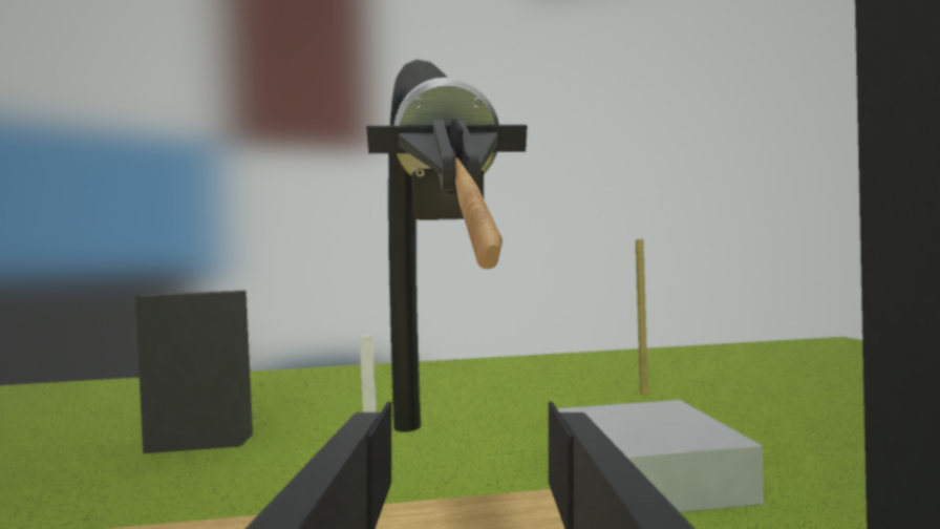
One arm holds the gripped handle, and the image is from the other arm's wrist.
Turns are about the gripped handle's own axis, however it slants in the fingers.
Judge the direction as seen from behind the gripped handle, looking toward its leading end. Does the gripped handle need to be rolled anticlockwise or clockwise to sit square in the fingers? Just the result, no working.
Clockwise
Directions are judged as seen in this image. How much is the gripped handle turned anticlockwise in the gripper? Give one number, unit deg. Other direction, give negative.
-10
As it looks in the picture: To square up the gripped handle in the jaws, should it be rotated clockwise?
No
